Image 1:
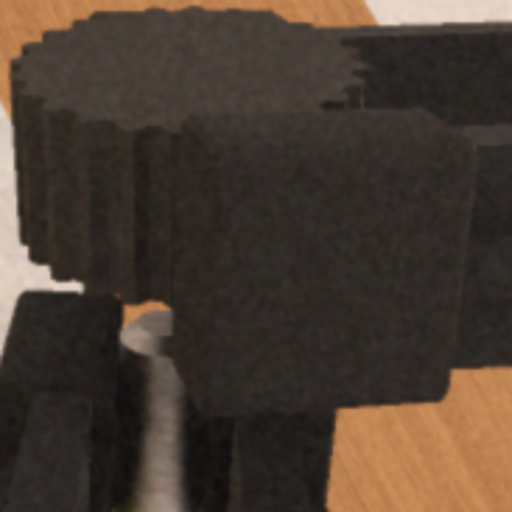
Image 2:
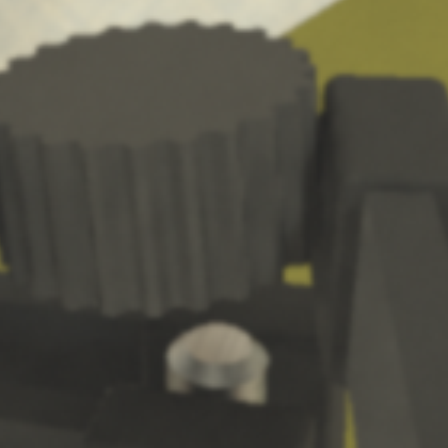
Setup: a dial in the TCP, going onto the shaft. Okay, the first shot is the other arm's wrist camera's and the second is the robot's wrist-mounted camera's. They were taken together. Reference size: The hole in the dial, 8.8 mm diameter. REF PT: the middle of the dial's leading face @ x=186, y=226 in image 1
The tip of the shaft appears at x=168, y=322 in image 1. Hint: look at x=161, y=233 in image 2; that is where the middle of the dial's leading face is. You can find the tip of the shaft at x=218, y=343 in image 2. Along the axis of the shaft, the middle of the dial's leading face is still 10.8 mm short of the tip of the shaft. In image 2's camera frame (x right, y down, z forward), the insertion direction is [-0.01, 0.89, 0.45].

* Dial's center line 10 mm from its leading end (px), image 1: x=186, y=111
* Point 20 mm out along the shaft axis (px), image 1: x=180, y=99
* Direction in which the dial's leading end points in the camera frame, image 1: [0.02, 0.86, 0.51]
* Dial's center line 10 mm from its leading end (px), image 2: x=149, y=124
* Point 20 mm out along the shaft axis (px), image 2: x=227, y=139
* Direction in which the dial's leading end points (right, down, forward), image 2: [0.10, 0.92, 0.37]
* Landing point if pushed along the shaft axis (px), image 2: x=158, y=340
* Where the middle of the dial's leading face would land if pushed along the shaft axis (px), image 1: x=178, y=347
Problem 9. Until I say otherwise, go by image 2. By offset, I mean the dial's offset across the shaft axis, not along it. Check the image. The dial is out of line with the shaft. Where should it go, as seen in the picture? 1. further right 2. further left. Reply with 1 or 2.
1
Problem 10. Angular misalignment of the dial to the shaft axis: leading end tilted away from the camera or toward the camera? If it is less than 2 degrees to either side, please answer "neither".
Toward
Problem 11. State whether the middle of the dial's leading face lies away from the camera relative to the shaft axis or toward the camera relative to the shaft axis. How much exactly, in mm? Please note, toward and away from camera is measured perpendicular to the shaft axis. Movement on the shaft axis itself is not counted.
0.2 mm away
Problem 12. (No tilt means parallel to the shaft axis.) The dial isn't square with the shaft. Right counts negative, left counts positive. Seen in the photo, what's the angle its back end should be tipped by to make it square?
-7°
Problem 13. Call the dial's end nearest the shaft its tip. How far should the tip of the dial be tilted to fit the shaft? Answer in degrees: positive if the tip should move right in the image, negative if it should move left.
-7°
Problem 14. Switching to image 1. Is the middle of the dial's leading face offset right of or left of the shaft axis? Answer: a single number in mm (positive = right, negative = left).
1.0
